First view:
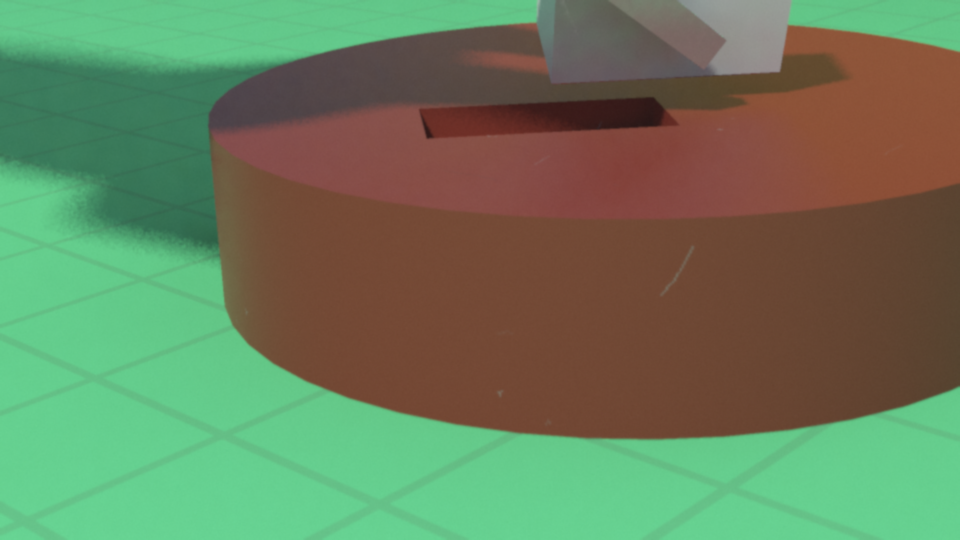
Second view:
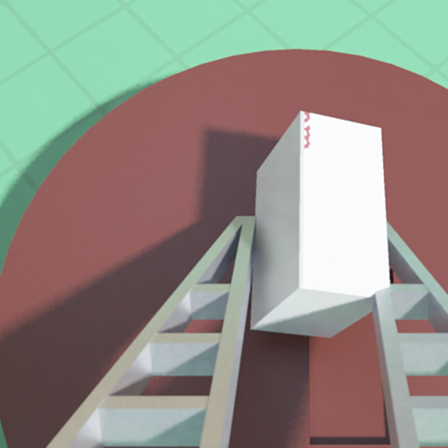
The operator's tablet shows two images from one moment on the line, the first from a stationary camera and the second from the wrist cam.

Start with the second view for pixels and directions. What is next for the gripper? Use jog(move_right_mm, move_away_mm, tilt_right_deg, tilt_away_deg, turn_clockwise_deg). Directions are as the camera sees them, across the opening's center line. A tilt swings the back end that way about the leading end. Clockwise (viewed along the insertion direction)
jog(14.4, -18.9, -22, -1, 0)
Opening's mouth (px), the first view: (545, 116)
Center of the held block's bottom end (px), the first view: (655, 49)
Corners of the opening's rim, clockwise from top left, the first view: (418, 108), (653, 96), (680, 125), (426, 138)
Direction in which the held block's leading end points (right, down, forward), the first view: [-0.01, 0.75, 0.66]
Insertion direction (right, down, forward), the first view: [0.03, 0.94, 0.34]
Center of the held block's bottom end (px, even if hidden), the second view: (291, 252)
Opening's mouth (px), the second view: (353, 351)
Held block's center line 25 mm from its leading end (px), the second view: (337, 206)
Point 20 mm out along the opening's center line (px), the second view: (359, 323)
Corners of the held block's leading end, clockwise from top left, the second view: (258, 174), (325, 187), (326, 335), (252, 327)
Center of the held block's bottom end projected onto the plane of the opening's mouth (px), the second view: (292, 263)
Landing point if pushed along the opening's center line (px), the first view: (654, 90)
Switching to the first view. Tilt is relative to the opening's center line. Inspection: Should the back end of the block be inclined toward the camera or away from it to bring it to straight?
The back end should be inclined 21.6° away from the camera.
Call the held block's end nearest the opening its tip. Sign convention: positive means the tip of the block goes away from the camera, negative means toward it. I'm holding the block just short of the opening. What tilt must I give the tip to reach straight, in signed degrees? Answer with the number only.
-21.6
